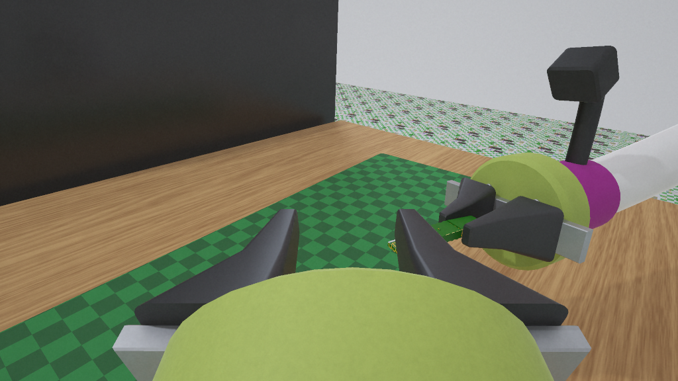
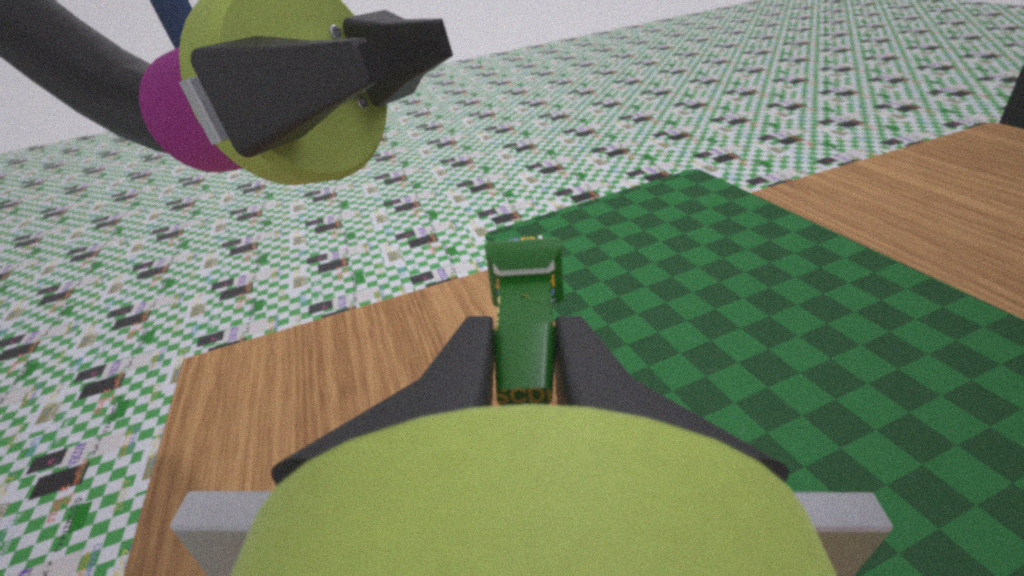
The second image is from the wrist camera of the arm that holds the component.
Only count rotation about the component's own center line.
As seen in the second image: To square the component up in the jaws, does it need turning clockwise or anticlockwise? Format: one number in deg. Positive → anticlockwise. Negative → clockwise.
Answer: -5
